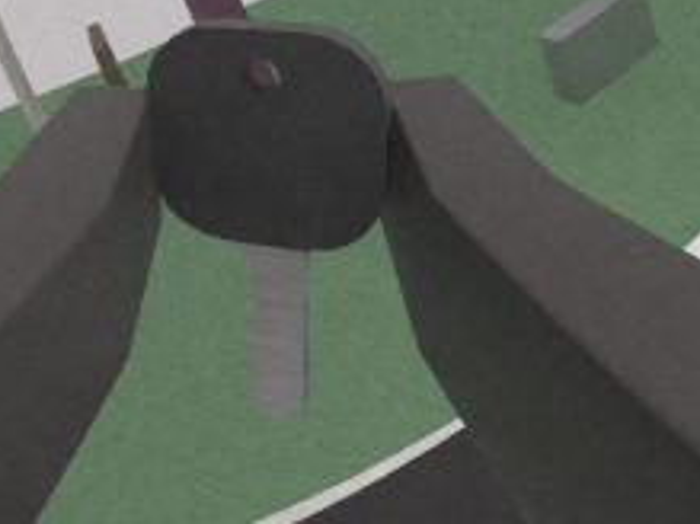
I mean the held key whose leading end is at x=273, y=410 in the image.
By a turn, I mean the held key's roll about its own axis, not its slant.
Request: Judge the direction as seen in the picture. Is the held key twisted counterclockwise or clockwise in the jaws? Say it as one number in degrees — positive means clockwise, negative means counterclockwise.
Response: 18
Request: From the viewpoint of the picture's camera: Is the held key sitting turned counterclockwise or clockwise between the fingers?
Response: clockwise
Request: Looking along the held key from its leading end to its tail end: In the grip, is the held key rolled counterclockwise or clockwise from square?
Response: counterclockwise
